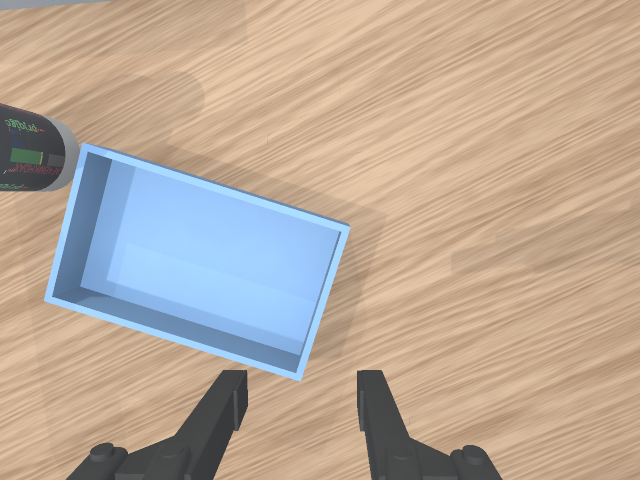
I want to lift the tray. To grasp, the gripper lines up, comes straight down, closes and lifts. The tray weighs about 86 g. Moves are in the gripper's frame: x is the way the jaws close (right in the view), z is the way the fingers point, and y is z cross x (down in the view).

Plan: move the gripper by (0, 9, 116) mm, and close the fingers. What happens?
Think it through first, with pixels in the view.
Open fingertips: (286, 315) and (345, 315)
Their height above the table: 14 mm
Way in: clear.
The fingers overlap it by 17 mm from their tips.
Width at the pads: 7 mm
Once gripped, the pads press on it head-on.
Weight: about 86 g
Center of mass: (205, 259), 77 mm horizontally from the middle of where it's gripped
The pads can hold that.
Answer: It's held firmly, and lifts cleanly.

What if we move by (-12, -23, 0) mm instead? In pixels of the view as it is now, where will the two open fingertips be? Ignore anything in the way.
(209, 320) and (319, 320)

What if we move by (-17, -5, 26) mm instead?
(217, 344) and (309, 344)

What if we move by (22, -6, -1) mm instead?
(312, 372) and (424, 372)

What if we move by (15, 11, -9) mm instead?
(292, 436) and (408, 436)
